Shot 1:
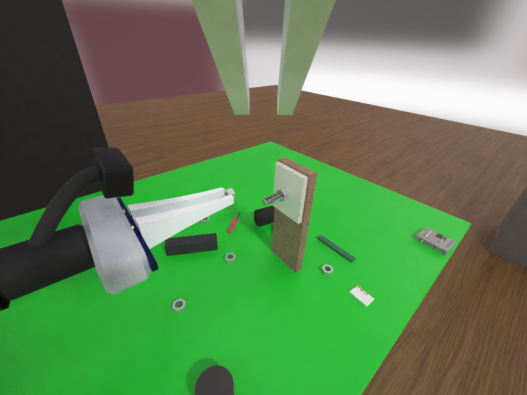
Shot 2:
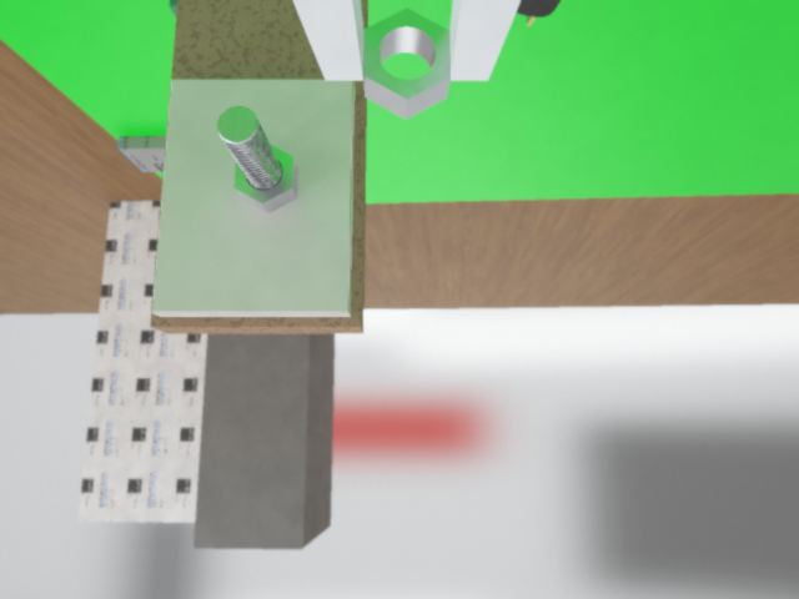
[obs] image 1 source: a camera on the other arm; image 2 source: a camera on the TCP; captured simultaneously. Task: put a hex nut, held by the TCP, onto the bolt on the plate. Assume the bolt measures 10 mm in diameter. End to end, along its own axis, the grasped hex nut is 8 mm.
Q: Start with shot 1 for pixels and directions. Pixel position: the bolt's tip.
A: (263, 202)
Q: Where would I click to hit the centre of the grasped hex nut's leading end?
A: (232, 193)
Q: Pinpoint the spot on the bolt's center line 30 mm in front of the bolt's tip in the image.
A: (245, 210)
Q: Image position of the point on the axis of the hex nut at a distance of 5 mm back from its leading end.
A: (229, 194)
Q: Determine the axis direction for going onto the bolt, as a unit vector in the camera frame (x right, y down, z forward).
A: [0.78, -0.31, 0.53]
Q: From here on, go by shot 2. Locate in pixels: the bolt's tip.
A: (237, 124)
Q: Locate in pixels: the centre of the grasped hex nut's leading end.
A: (405, 76)
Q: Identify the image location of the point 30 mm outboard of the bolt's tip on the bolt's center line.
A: (195, 50)
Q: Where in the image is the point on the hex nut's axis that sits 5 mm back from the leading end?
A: (406, 63)
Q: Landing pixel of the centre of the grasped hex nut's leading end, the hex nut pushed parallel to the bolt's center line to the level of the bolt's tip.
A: (405, 130)
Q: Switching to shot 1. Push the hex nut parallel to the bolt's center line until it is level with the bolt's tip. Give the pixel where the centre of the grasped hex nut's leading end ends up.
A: (246, 188)
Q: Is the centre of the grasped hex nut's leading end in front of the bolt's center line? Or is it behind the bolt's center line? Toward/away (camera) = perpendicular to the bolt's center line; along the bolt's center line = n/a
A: Behind
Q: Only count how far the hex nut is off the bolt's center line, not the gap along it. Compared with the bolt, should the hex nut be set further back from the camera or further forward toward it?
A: Further forward
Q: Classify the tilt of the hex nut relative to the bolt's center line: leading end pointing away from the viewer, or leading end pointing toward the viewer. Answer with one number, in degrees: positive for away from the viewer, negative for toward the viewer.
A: 0
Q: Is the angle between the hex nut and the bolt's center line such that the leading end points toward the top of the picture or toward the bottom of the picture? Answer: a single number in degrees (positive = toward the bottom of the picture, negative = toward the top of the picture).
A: 2
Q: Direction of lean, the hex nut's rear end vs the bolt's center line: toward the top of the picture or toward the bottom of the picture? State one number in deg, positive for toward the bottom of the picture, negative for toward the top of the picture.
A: -2
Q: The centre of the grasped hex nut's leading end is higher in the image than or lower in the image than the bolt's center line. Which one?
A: Higher
